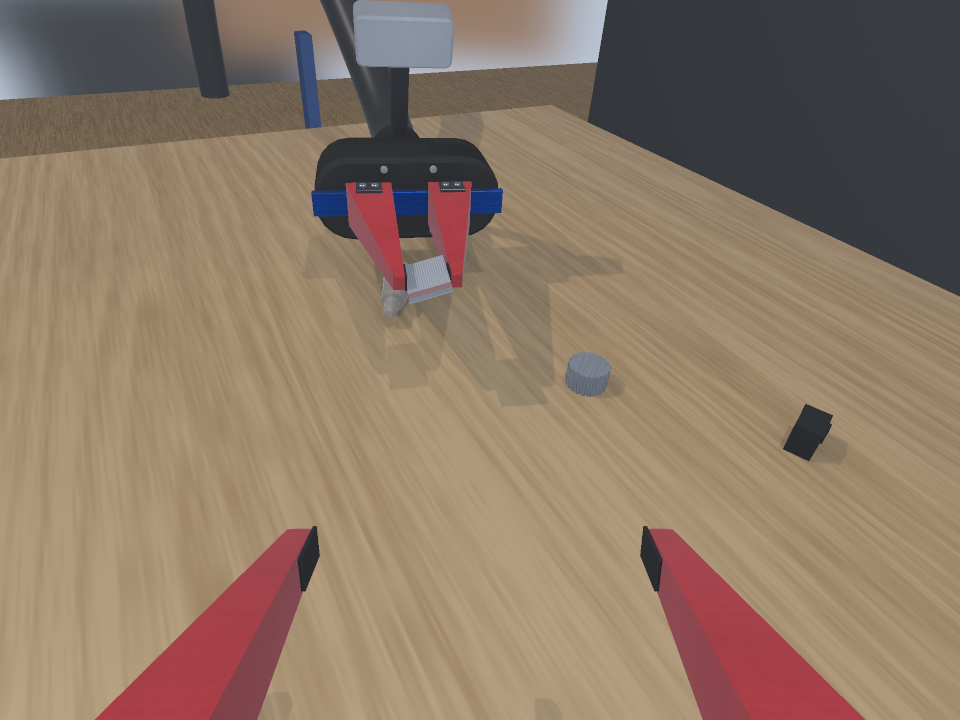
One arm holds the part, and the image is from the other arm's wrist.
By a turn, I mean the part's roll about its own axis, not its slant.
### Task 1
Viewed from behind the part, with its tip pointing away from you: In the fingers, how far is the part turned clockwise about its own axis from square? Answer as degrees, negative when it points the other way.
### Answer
15
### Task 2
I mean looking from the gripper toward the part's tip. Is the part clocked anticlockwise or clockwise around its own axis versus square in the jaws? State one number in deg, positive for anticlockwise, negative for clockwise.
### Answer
-15
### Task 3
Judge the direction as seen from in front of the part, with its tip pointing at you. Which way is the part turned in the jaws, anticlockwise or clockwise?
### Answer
Anticlockwise
